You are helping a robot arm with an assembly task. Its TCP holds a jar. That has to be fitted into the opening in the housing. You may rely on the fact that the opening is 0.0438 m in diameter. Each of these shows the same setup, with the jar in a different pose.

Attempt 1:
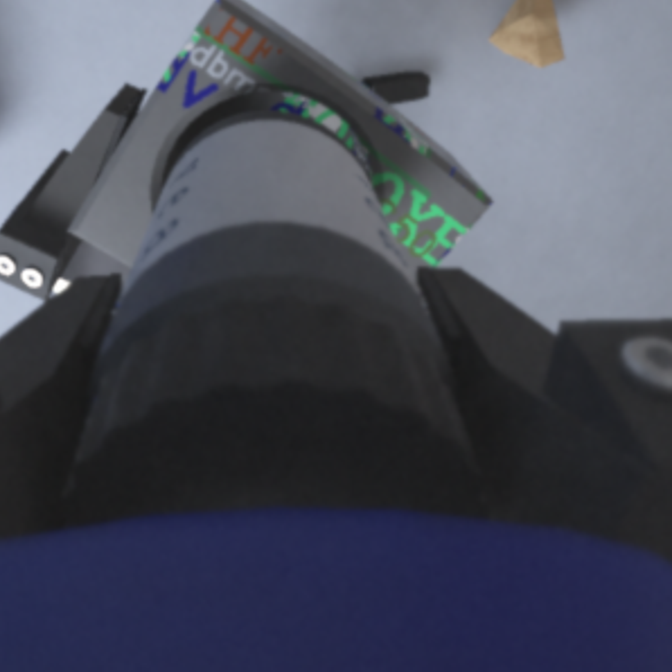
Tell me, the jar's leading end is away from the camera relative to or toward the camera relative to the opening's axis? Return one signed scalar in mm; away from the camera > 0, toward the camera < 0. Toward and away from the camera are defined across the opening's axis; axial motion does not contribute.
0.0

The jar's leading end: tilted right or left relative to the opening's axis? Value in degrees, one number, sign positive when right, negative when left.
0

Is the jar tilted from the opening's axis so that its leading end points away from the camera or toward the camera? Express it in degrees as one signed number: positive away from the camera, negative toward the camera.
0
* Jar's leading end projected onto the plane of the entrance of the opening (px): [267, 198]
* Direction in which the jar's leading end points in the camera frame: [-0.01, -0.54, 0.84]

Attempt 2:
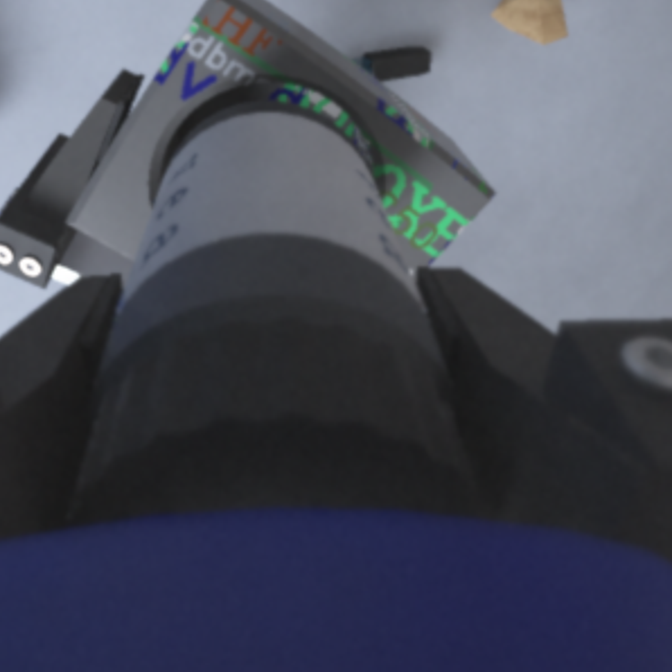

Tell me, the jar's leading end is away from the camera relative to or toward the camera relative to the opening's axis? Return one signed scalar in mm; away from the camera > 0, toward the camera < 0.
-0.3

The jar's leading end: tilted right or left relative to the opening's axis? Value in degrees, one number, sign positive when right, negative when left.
0

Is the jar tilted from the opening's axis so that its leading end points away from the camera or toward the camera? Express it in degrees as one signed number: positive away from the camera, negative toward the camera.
0
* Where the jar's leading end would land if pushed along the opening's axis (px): [267, 189]
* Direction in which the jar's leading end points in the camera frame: [-0.01, -0.58, 0.81]

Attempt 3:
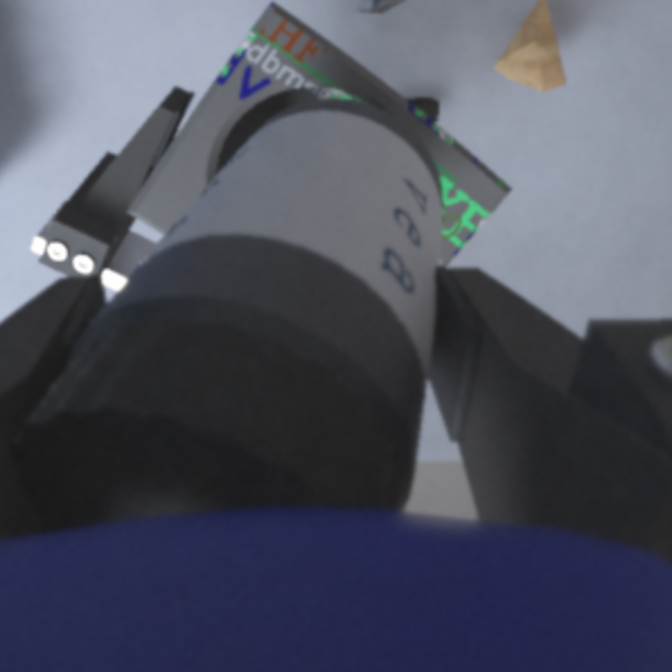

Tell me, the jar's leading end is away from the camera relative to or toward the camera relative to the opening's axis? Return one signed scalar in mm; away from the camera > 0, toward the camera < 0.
-2.0

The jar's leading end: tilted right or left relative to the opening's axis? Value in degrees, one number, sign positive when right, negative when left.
18

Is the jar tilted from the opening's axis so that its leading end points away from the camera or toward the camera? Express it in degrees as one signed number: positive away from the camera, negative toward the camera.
-2
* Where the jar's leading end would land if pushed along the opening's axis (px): [328, 168]
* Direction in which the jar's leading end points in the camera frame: [0.26, -0.58, 0.77]

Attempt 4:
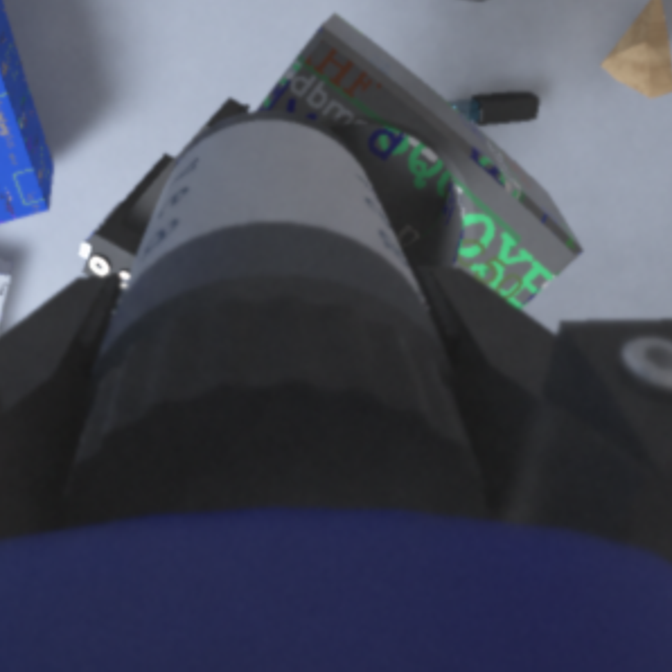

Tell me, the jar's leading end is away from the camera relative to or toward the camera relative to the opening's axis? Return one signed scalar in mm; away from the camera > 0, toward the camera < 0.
-1.8

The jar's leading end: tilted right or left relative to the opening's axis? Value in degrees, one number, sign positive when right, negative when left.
-10

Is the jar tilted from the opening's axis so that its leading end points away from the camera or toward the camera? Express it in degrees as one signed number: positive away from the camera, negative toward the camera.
3
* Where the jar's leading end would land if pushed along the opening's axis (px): [272, 197]
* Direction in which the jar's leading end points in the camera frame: [-0.01, -0.54, 0.84]

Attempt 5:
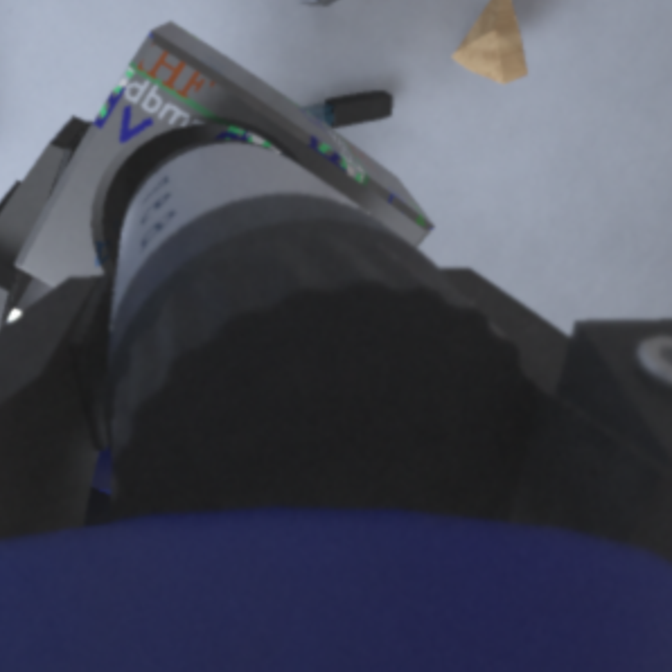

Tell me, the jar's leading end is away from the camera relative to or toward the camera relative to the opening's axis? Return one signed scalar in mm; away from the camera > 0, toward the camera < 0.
-0.5

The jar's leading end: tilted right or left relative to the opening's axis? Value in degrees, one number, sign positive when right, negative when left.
-7

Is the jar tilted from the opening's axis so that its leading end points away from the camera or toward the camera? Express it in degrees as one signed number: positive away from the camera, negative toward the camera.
8
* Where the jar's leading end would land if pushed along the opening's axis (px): [224, 229]
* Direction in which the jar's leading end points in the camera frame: [-0.18, -0.41, 0.90]

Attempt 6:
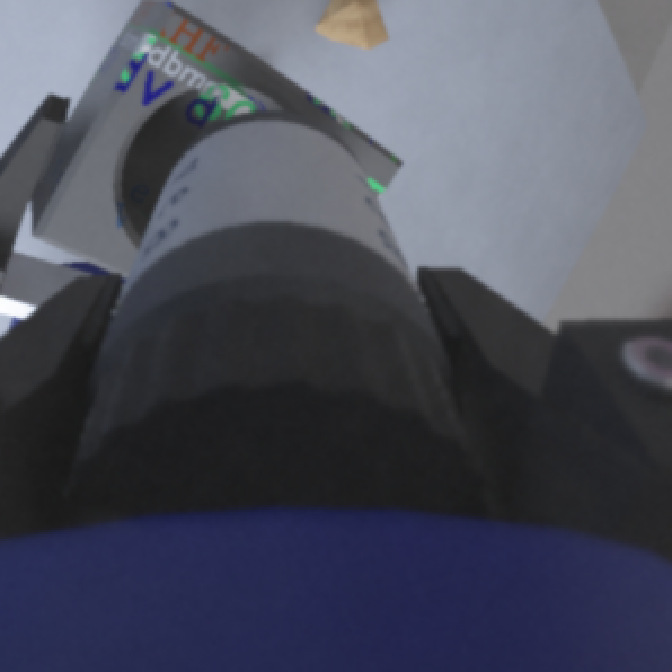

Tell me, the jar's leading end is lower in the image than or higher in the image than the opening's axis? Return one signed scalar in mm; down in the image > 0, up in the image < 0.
-0.9

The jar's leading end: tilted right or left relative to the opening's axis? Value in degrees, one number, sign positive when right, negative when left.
19

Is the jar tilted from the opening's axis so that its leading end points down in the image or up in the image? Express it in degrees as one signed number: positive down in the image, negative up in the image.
-1
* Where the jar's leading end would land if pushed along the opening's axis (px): [235, 176]
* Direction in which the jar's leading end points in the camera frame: [-0.01, -0.54, 0.84]

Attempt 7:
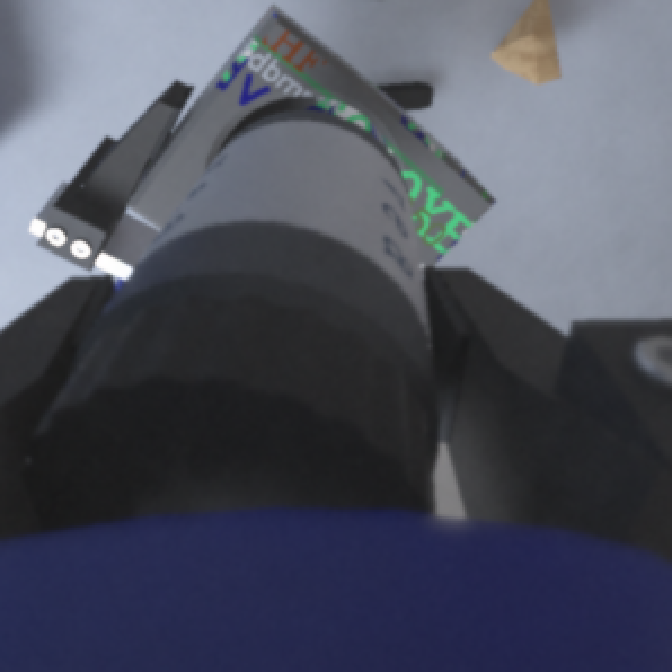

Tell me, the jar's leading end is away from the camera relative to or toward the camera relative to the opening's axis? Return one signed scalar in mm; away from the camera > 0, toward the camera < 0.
-5.0

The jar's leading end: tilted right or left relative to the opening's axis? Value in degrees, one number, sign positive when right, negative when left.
9
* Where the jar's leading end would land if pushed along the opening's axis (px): [299, 168]
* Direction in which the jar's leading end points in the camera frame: [0.14, -0.54, 0.83]

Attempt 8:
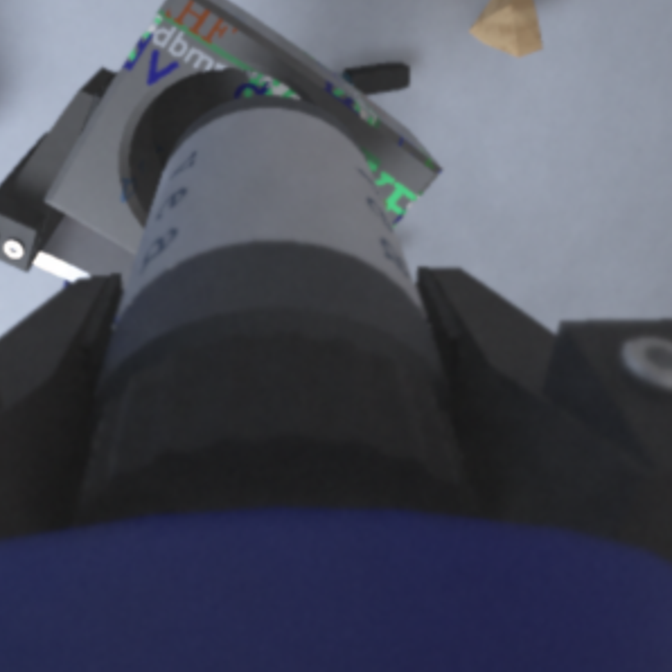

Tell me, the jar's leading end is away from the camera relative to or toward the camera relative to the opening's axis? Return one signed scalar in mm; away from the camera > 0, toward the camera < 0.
-1.3

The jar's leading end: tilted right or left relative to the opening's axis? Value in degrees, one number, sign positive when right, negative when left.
0

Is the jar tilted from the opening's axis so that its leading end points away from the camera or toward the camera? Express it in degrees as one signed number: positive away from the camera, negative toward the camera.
-5
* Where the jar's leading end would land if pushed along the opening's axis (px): [266, 165]
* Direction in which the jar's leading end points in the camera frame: [-0.01, -0.61, 0.79]
